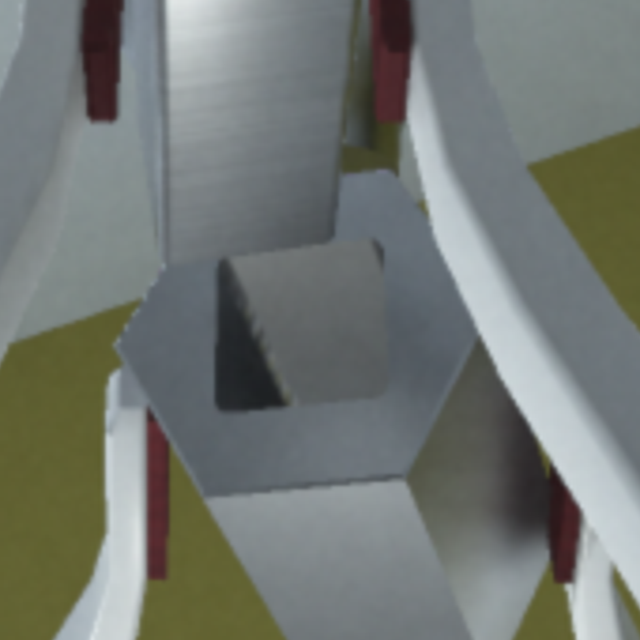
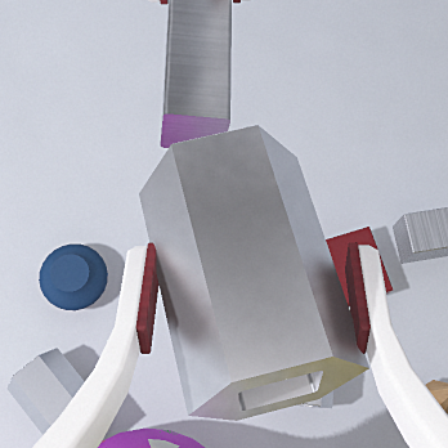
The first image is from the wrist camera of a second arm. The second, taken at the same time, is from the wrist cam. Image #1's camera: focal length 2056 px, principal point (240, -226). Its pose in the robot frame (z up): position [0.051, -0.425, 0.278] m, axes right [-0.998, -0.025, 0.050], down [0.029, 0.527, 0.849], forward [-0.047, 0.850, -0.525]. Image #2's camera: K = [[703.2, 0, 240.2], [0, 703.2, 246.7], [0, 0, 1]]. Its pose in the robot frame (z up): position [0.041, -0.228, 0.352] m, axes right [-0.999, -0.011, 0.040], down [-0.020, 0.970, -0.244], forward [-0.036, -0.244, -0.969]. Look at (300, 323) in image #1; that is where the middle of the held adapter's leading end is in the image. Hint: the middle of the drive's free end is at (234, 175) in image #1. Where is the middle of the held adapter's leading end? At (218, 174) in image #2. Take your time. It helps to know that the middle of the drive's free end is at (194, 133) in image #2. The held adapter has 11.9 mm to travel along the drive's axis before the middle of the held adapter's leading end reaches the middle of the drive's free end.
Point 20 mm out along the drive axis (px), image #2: (191, 228)

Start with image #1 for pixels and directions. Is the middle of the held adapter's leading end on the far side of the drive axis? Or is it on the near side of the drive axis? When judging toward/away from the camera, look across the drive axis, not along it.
Near side

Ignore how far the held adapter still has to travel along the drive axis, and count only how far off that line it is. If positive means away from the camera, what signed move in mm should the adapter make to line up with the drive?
+5.6 mm
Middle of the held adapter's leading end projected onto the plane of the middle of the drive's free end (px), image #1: (307, 251)

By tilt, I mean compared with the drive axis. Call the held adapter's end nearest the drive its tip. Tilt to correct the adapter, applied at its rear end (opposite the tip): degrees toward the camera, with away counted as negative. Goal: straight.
-3°
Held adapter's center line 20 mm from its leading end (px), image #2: (246, 272)

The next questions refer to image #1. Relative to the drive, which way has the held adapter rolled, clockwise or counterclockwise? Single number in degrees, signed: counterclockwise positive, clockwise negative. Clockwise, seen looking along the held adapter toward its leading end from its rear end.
10
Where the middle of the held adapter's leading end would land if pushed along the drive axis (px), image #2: (219, 117)
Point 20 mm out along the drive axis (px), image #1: (230, 297)

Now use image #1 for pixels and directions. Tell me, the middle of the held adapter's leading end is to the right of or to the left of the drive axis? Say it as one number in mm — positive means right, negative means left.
5.5

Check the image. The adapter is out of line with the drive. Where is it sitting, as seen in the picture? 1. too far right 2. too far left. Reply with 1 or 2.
1
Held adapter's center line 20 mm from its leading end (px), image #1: (352, 440)

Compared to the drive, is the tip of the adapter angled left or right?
Left.

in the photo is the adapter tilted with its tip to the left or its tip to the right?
left
